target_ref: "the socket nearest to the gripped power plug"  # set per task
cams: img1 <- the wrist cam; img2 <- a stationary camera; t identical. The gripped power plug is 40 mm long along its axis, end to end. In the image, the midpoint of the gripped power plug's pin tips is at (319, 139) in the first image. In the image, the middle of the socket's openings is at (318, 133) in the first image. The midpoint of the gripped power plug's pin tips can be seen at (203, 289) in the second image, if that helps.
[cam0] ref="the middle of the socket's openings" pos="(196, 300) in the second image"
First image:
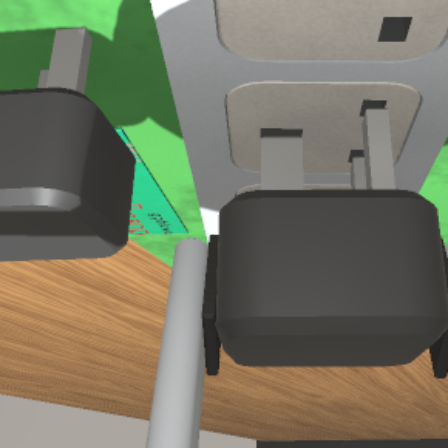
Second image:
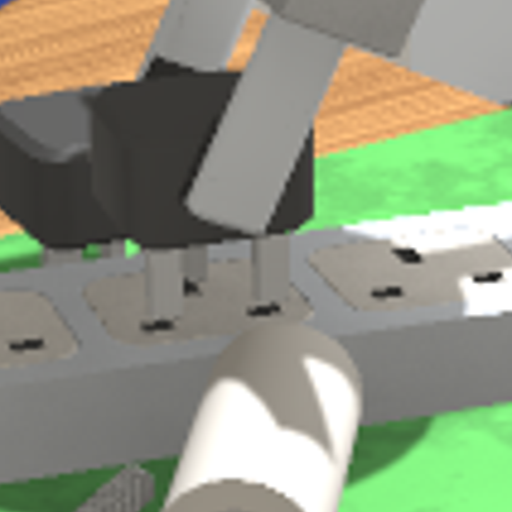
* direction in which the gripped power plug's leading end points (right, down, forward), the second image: [0.00, 0.96, 0.29]
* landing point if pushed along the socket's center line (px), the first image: (319, 130)
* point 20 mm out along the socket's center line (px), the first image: (321, 229)
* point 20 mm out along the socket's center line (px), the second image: (195, 208)
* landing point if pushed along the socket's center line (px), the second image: (204, 299)
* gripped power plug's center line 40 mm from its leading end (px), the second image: (200, 104)
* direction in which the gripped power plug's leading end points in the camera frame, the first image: [0.00, -0.89, 0.46]
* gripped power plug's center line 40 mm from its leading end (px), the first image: (327, 350)
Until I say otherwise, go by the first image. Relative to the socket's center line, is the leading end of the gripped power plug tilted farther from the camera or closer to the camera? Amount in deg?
closer, 0.5°
